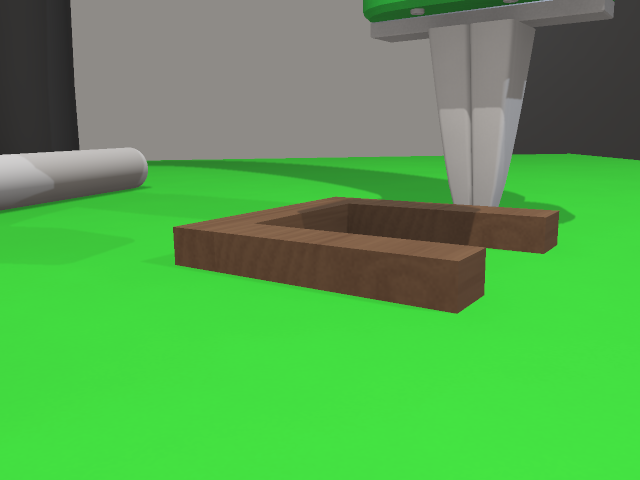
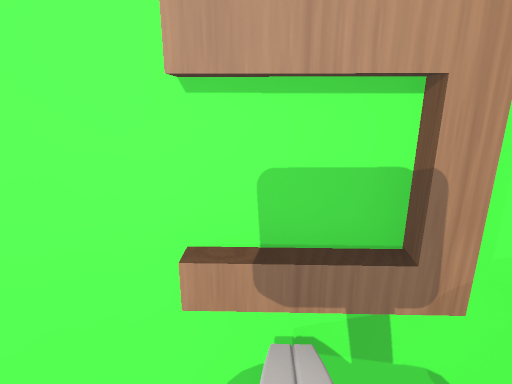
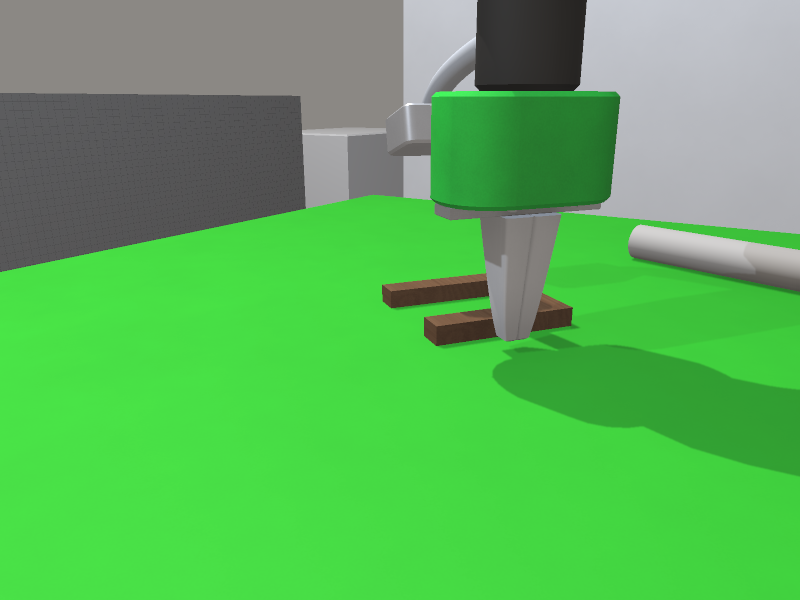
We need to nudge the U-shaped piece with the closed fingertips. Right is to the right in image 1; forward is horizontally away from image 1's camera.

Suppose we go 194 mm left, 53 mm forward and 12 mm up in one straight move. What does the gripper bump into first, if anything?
The U-shaped piece
